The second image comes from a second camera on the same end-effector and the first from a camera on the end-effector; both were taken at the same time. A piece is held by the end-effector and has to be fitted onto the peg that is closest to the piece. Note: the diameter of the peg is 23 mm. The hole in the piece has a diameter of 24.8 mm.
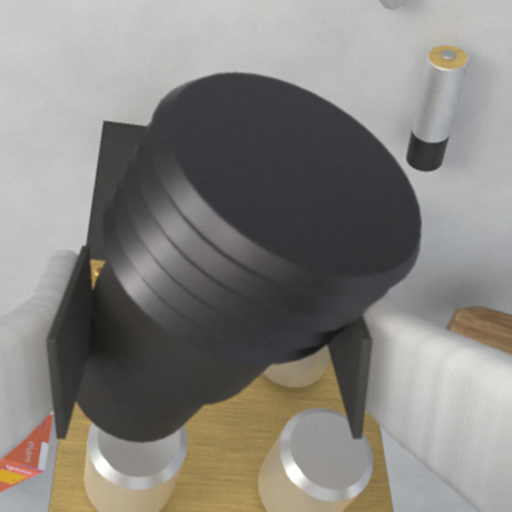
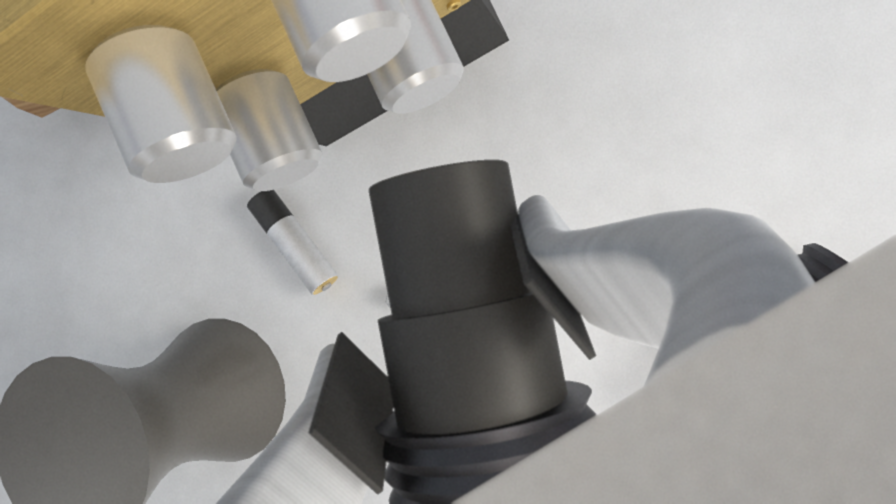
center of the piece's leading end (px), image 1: (134, 376)
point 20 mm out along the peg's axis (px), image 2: (404, 147)
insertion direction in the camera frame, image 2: [-0.42, -0.90, 0.08]
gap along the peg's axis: 28.1 mm
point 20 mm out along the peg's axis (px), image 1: (148, 396)
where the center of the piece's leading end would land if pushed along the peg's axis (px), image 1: (123, 434)
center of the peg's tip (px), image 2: (361, 55)
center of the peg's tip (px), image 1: (139, 436)
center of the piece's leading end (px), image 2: (438, 176)
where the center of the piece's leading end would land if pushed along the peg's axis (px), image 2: (377, 46)
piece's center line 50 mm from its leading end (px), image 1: (249, 232)
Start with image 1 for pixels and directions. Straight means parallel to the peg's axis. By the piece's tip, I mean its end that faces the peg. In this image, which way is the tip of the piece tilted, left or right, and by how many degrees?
Left, 15 degrees
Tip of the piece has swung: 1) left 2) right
1
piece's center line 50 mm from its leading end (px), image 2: (487, 435)
